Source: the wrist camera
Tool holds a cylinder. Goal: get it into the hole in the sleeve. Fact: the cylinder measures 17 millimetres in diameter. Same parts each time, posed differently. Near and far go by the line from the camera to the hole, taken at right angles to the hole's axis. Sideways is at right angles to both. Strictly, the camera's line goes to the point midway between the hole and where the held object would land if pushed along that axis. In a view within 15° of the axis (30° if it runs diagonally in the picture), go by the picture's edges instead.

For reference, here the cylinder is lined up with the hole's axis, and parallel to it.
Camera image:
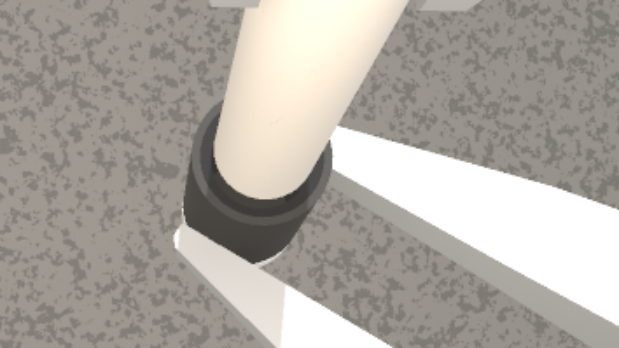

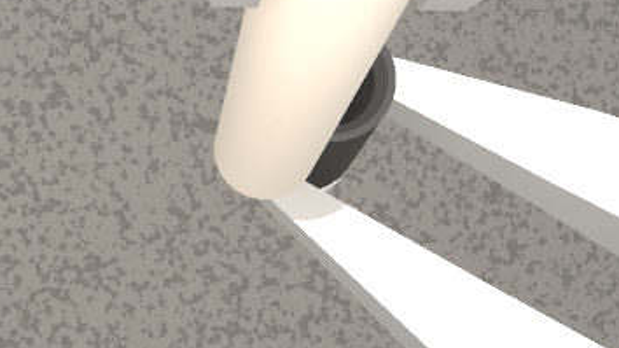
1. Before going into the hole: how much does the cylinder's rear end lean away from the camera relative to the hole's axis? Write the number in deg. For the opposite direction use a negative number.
0
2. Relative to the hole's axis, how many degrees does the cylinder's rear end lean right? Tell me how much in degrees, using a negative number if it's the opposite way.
0
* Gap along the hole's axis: 1.14 cm

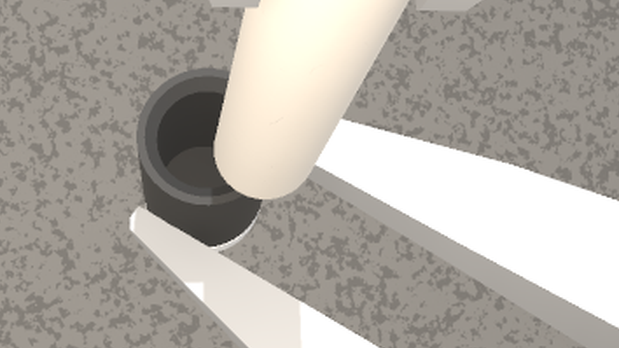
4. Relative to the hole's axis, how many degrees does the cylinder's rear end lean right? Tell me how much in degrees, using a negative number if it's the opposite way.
2
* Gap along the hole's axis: 0.04 cm

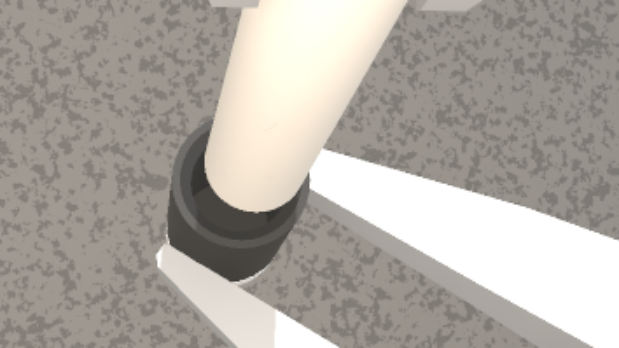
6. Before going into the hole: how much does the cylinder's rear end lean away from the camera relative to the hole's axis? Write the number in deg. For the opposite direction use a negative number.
2
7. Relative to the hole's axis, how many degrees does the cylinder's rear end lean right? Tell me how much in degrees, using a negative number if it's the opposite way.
0
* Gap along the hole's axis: 0.60 cm

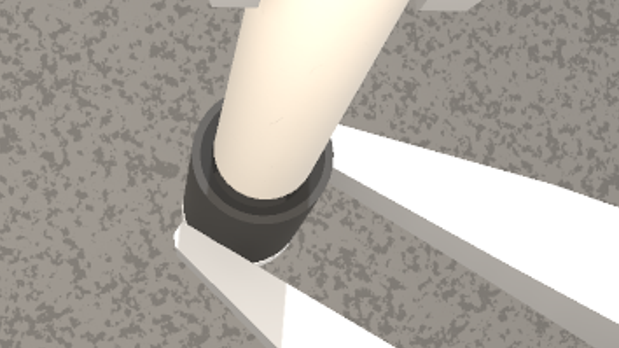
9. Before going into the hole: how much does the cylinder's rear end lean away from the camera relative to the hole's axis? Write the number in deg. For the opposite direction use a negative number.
0
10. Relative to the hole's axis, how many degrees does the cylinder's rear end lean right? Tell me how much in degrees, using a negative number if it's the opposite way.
0
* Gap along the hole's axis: 0.08 cm

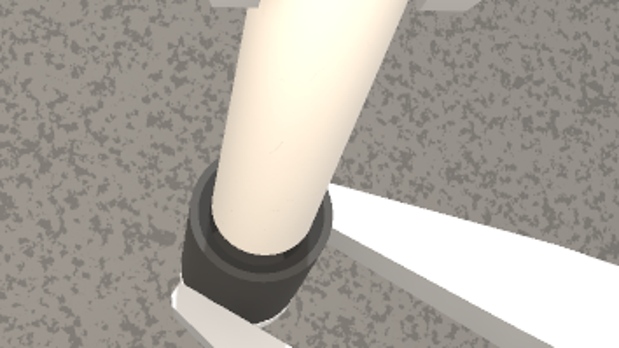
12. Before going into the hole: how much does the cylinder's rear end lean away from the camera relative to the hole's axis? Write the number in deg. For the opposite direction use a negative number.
4
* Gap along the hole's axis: 0.07 cm
